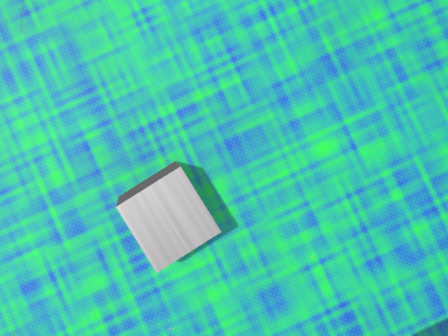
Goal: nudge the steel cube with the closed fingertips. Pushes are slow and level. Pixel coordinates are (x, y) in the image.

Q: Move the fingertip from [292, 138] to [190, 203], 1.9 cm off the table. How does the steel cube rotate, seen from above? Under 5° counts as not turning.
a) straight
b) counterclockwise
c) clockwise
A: a

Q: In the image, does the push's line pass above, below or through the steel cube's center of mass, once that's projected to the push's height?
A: Through it
